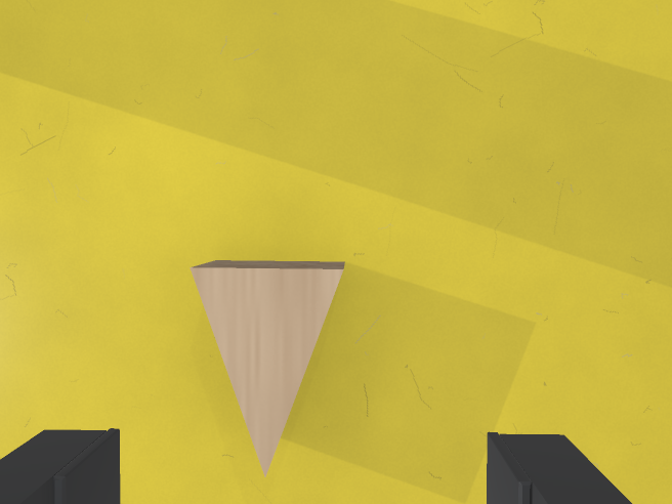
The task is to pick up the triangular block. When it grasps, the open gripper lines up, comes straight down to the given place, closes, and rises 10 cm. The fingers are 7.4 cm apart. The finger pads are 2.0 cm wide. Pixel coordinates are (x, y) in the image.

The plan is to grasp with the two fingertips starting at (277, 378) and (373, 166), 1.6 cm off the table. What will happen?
A finger hits the triangular block on the way in.
